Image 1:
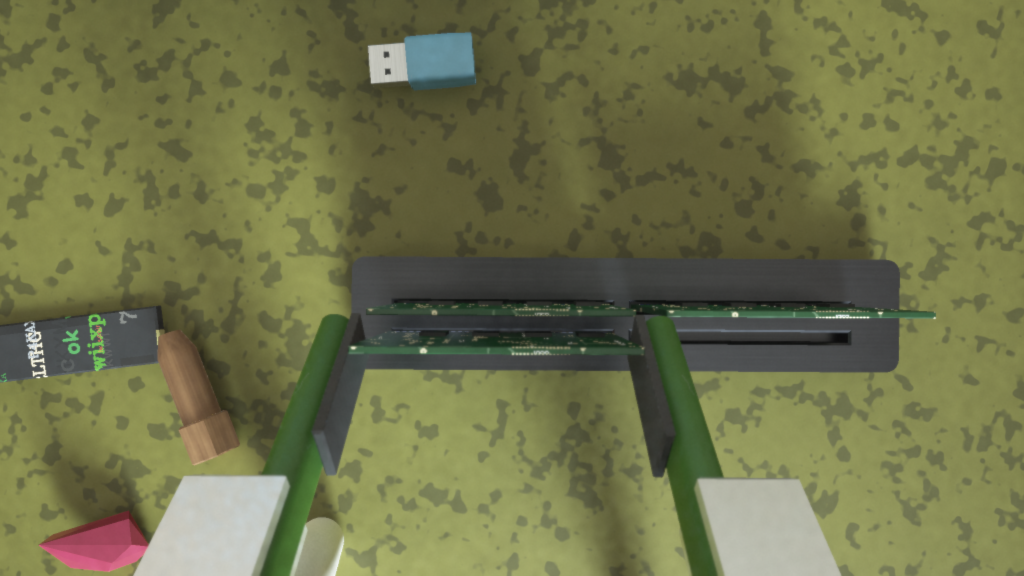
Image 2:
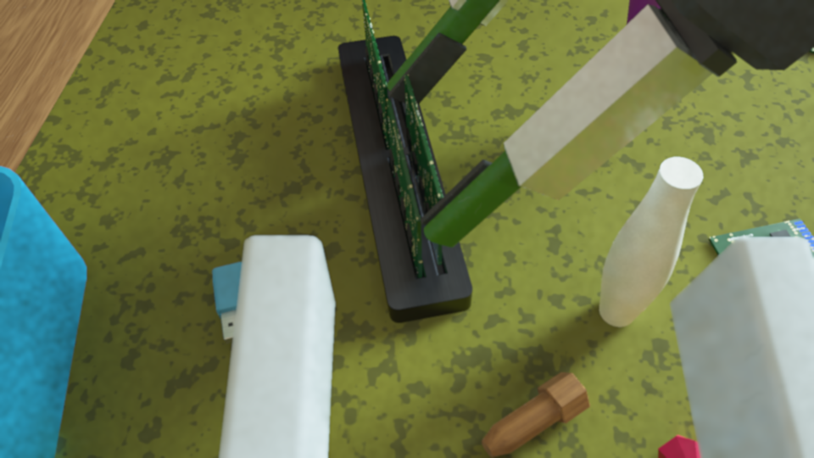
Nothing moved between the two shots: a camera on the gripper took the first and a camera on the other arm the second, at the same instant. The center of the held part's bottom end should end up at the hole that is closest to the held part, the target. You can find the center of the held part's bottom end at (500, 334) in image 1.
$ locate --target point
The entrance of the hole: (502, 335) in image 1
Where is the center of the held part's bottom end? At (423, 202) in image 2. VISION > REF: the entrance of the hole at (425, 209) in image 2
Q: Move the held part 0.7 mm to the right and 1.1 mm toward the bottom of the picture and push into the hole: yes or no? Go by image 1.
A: Yes. It's already straight, so go ahead.
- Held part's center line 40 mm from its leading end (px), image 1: (496, 349)
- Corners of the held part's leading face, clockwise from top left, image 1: (393, 330), (606, 332), (606, 337), (393, 336)
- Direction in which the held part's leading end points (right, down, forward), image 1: [0.00, -0.01, 1.00]
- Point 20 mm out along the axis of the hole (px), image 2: (425, 180)
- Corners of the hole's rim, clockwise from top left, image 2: (407, 154), (414, 153), (446, 272), (438, 274)
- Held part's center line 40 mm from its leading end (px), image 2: (422, 137)
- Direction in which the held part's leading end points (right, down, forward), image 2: [0.03, 0.59, 0.81]
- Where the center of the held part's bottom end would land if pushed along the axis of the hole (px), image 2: (423, 211)
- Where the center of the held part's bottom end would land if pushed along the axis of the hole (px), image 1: (500, 332)

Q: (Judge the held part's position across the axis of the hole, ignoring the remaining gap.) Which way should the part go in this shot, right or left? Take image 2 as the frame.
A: It should go right.

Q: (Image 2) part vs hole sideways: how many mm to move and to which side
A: 0.9 mm, right
